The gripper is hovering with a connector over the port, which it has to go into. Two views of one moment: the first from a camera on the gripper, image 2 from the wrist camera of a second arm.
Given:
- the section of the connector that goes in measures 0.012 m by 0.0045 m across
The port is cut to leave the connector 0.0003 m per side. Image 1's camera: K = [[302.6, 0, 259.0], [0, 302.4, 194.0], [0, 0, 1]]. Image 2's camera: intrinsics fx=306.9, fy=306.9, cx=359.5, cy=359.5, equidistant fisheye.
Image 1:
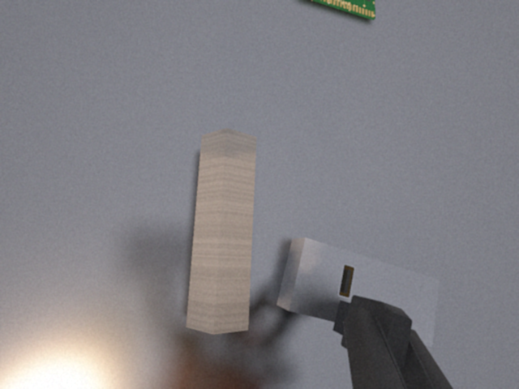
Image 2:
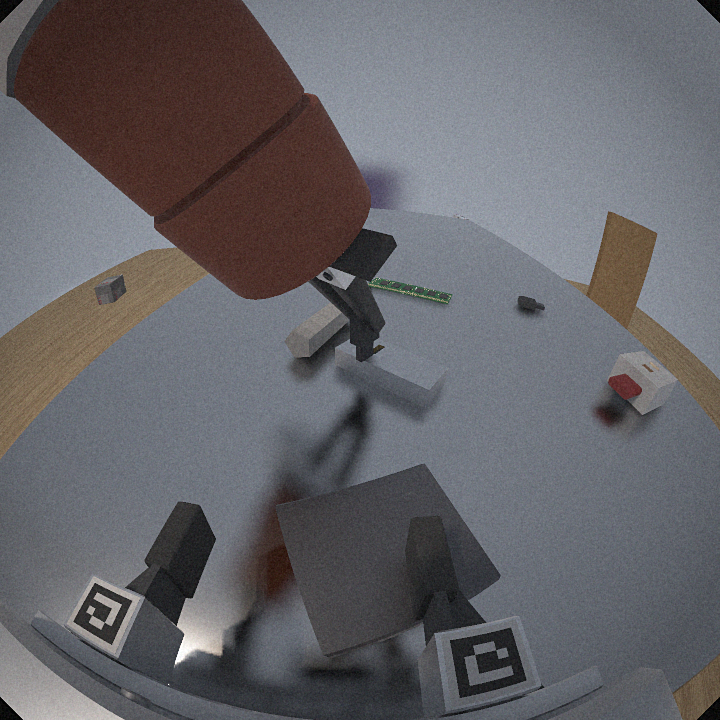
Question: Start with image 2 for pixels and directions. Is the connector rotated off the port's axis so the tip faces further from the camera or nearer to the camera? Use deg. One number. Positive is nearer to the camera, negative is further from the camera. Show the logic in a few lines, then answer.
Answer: If it were straight, the connector would be seen about 57° from end-on
It's seen about 59° from end-on
Its back end leans 59 - 57 = 2° further from the camera, so its tip points nearer to the camera
So: 2
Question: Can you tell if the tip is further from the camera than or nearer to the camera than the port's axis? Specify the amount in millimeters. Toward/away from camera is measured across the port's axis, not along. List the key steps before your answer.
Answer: Image 2: tip at (364, 357), port at (377, 349)
Image 1: tip at (341, 316), port at (346, 281)
Let g be the gap along the axis, d the offset away from image 2's camera, and s the offset to the right in image 2
s ≈ -7.3 mm
In image 2 it looks -5.9 mm out along the axis: 0.86 g + 0.52 d + 0.01 s = -5.9
In image 1 it looks 13.9 mm across the axis (down is positive): -0.9 d - 0.44 s = 13.9
Solving: g = 0.4 mm, d = -11.9 mm
So: nearer, 11.9 mm
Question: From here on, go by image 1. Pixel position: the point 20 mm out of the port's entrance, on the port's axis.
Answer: (379, 286)
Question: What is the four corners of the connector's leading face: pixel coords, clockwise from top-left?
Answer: (339, 299), (349, 303), (342, 333), (332, 330)
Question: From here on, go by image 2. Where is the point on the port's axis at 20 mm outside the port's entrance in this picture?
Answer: (379, 322)
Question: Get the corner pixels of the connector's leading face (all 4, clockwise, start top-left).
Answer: (356, 360), (368, 352), (373, 355), (361, 362)
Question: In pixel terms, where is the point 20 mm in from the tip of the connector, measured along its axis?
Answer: (365, 328)
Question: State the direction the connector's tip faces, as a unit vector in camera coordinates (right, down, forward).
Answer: [0.00, 0.85, 0.52]
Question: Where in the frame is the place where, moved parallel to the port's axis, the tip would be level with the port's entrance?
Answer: (364, 358)
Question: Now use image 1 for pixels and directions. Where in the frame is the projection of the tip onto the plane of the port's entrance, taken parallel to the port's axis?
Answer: (340, 316)
